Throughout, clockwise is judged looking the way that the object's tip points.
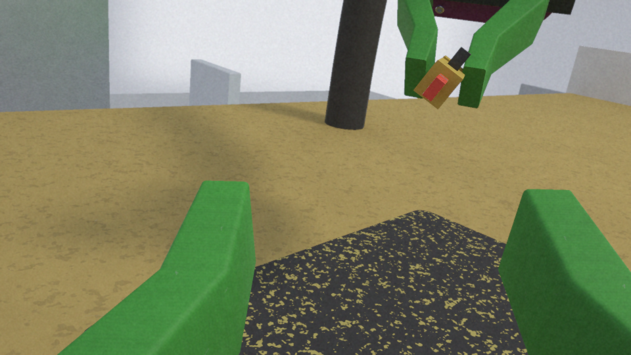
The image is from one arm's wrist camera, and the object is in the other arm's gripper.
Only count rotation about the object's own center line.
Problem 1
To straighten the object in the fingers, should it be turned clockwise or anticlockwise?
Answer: clockwise
